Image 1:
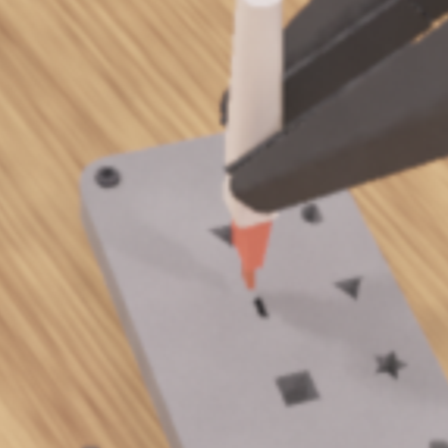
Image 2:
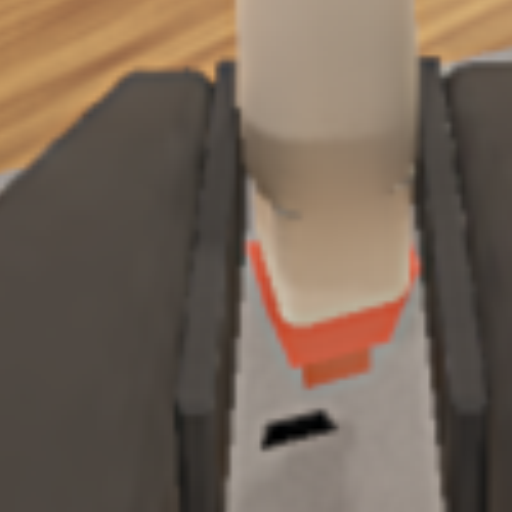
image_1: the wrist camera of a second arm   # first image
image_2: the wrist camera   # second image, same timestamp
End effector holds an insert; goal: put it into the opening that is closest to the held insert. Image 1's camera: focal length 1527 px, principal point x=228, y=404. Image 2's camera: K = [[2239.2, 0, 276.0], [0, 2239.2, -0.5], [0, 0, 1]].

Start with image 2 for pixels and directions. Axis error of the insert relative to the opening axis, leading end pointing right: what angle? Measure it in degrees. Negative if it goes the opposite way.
2
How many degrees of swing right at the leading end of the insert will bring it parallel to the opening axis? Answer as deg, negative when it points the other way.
-2
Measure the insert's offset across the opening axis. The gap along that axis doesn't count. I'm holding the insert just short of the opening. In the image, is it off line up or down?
up
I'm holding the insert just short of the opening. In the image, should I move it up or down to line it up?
down
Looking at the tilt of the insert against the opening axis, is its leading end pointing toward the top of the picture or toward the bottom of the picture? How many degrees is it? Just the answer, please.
down, 3°
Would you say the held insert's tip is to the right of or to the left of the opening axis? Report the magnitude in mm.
right, 2 mm
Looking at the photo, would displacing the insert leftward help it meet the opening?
Yes
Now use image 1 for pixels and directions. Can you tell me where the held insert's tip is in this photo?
x=247, y=281
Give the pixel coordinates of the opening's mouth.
x=260, y=308
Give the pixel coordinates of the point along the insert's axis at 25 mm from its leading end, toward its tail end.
x=251, y=186
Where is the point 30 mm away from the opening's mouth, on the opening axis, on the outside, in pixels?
x=277, y=191
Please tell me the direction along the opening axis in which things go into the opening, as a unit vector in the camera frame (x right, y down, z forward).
[-0.07, 0.57, 0.82]
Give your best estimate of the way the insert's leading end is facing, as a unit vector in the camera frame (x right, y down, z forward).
[-0.02, 0.54, 0.84]
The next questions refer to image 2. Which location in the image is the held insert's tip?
x=335, y=372
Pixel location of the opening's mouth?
x=297, y=428
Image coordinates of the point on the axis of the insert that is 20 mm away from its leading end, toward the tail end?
x=332, y=256
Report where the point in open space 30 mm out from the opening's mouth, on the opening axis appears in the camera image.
x=301, y=289
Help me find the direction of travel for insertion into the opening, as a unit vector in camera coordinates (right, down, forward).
[0.00, 0.42, 0.91]
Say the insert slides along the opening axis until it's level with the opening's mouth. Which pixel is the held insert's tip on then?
x=333, y=390
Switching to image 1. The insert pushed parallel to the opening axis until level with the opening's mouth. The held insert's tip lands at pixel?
x=245, y=297
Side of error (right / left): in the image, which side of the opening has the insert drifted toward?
Left
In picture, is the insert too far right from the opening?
No
